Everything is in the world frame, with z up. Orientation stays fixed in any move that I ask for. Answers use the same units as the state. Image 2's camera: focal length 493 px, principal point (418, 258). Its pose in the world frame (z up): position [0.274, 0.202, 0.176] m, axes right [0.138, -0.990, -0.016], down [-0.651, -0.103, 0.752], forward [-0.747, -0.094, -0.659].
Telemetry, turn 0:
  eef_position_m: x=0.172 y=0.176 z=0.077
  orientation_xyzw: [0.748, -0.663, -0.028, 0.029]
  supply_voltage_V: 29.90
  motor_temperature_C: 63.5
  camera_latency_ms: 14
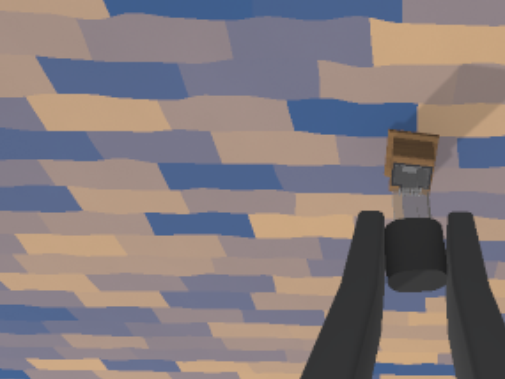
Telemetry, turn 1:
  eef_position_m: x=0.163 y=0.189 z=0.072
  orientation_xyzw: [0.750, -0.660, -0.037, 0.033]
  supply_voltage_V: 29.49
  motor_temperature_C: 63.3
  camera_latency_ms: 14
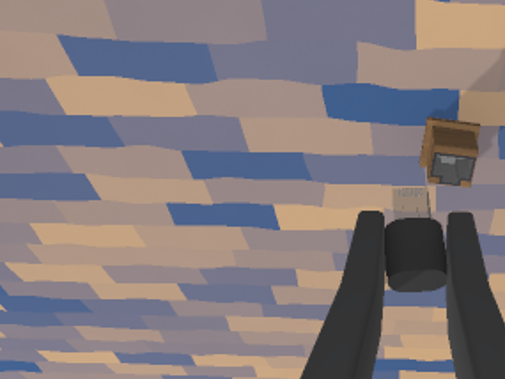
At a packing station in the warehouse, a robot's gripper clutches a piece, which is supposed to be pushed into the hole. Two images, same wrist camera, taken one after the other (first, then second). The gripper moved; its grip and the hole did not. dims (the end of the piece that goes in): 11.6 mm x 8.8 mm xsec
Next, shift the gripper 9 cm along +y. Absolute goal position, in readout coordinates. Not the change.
x=0.163 y=0.279 z=0.072
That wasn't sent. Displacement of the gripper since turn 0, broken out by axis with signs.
x=-0.009 y=0.013 z=-0.005
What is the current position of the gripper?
x=0.163 y=0.189 z=0.072
